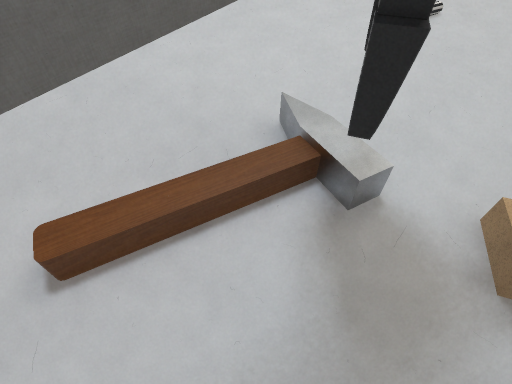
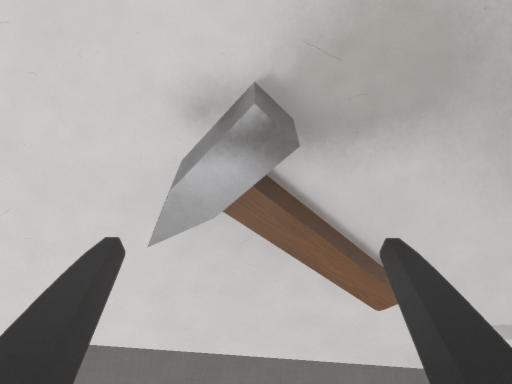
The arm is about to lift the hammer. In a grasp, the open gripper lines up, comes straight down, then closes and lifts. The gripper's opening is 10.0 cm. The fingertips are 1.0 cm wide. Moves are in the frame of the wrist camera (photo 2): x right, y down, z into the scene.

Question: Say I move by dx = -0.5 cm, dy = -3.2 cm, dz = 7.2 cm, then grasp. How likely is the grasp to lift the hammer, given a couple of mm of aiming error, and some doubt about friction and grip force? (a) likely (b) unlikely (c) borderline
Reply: c
